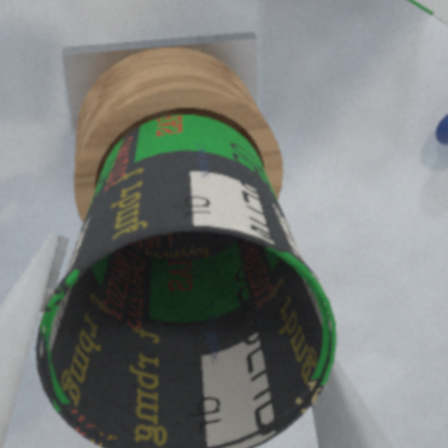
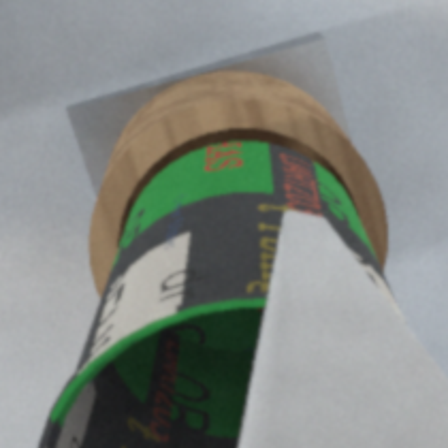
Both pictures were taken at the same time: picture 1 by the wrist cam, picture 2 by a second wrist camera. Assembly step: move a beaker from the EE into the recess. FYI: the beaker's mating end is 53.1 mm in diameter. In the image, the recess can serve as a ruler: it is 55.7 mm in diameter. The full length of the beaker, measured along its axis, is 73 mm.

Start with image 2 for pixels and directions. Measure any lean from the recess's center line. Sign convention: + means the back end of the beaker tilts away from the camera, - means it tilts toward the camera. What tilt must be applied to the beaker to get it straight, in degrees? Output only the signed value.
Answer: -7
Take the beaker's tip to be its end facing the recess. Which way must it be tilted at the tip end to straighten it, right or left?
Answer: left
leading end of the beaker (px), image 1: (183, 192)
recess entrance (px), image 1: (182, 185)
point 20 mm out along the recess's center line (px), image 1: (191, 220)
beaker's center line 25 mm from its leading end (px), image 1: (185, 233)
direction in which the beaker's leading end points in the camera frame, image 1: [-0.10, -0.37, 0.93]
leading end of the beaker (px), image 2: (244, 251)
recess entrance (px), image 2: (242, 246)
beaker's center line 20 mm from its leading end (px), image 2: (246, 298)
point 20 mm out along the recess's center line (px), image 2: (247, 280)
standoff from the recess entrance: 3.6 mm
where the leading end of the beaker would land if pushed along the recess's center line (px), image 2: (243, 246)
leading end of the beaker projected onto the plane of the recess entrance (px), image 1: (182, 186)
